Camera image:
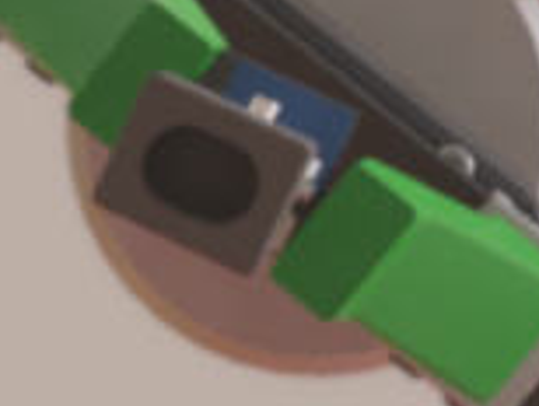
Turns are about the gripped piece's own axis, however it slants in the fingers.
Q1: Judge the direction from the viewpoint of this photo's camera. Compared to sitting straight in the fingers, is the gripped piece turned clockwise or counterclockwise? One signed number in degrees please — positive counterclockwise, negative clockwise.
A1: 13
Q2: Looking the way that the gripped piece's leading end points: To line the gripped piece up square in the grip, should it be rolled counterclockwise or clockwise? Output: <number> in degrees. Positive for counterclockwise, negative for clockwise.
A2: 13
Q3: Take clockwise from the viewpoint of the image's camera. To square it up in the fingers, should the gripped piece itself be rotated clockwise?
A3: yes
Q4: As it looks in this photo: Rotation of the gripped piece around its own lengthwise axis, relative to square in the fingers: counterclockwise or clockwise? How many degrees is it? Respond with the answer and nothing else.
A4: counterclockwise, 13 degrees
